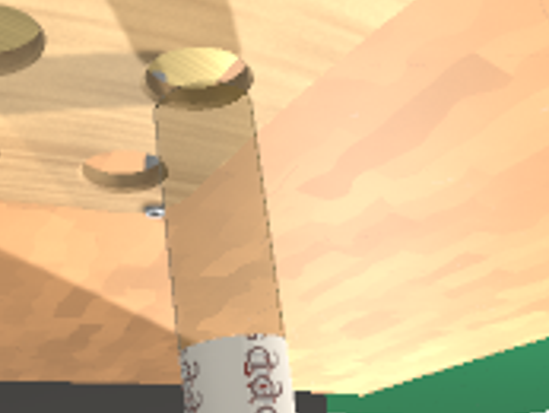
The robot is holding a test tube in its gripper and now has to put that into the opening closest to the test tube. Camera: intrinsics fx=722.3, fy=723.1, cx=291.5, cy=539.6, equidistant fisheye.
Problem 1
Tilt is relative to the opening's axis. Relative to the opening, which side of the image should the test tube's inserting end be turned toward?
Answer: Right
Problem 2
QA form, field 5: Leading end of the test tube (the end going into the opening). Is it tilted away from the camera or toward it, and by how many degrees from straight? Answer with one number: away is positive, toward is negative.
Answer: -2.8°
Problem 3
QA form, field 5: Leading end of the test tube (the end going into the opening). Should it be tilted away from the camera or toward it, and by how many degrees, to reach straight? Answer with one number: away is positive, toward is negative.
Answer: 2.8°
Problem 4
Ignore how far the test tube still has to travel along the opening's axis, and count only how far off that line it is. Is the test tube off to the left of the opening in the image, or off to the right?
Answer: It's off to the right.
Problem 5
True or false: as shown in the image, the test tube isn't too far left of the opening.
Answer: True
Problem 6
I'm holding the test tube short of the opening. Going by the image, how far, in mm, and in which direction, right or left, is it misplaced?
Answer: 1.0 mm, right
